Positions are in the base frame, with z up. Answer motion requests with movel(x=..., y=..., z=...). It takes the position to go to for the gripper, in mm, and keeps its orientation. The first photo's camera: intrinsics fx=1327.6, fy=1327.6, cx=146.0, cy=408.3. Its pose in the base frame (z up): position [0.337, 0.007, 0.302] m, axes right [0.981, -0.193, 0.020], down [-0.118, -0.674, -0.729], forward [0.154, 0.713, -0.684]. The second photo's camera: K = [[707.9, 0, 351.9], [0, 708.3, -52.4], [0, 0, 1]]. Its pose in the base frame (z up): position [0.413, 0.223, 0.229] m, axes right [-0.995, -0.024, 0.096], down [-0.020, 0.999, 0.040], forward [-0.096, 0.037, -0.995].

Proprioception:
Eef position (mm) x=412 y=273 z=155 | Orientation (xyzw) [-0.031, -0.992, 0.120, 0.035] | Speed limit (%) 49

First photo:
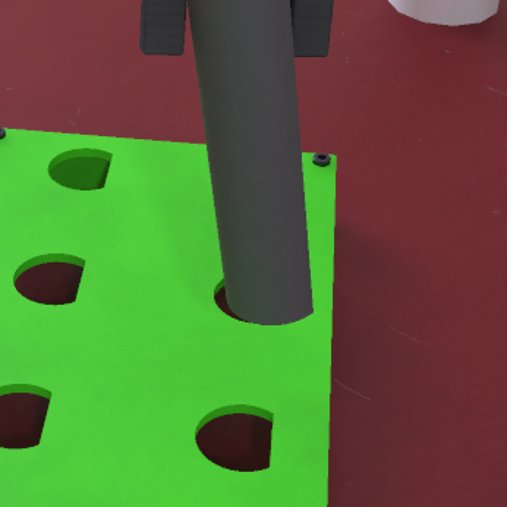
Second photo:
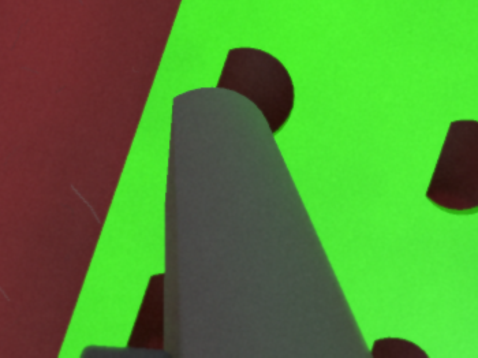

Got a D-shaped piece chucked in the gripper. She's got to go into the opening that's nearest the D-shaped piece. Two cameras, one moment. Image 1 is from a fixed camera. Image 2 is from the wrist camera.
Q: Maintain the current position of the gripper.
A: movel(x=412, y=273, z=155)

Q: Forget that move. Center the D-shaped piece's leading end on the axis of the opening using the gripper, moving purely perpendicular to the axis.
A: movel(x=407, y=276, z=155)

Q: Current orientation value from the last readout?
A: [-0.031, -0.992, 0.120, 0.035]
